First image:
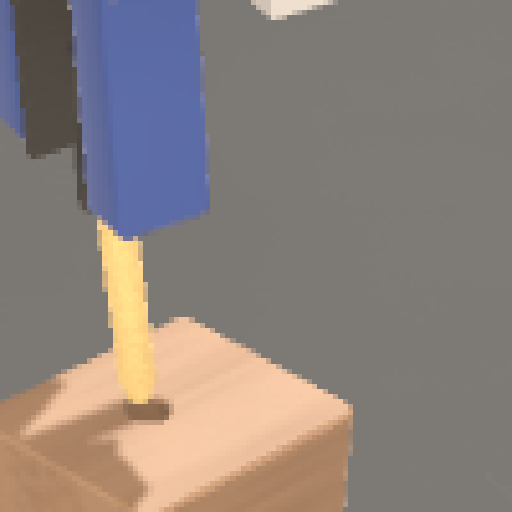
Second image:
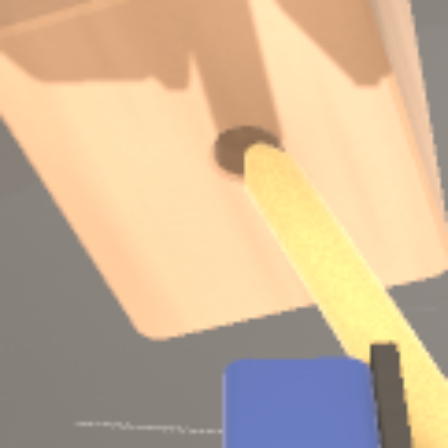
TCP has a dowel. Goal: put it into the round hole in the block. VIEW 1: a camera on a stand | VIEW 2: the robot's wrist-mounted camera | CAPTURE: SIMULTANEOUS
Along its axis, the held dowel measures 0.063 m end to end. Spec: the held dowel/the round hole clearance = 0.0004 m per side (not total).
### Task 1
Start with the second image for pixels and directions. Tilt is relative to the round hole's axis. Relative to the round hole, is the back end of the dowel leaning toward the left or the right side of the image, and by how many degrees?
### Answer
Toward the right side, 23 degrees
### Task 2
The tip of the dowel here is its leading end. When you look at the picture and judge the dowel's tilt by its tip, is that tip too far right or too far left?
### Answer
The tip is too far left.
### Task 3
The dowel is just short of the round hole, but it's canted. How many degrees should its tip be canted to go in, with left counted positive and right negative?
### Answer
-23°
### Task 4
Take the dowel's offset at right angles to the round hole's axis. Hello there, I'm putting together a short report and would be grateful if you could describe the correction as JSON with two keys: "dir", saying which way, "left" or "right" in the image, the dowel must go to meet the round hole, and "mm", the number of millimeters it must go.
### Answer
{"dir": "left", "mm": 1}
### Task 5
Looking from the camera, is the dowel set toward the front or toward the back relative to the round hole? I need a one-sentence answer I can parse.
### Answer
It is set toward the front.
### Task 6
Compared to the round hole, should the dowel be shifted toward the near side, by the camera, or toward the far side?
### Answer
Toward the far side, 1 mm.
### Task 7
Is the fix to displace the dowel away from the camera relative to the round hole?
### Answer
Yes
